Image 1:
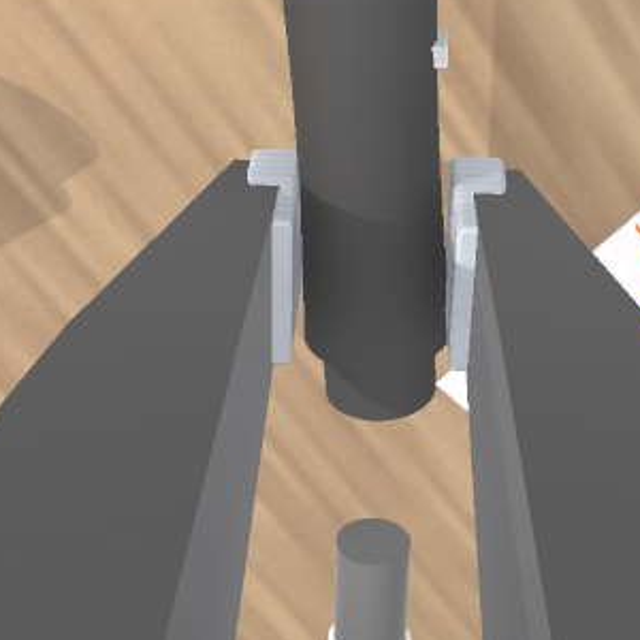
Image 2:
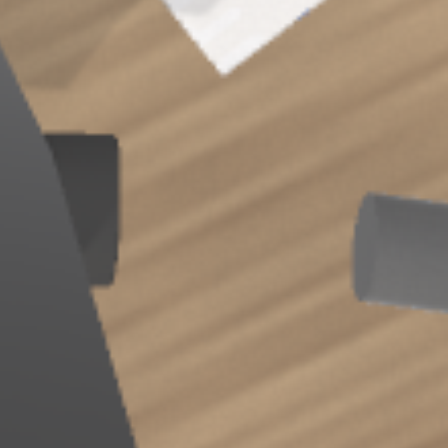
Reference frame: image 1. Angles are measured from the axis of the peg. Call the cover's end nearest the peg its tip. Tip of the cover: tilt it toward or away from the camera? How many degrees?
Toward, 3.0°

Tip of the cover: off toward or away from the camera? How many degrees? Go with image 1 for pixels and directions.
Away, 3.0°

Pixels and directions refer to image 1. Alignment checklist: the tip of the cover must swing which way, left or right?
left

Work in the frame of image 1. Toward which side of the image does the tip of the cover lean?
Right

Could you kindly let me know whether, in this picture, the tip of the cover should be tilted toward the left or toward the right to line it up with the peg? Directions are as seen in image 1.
The tip should be tilted toward the left.
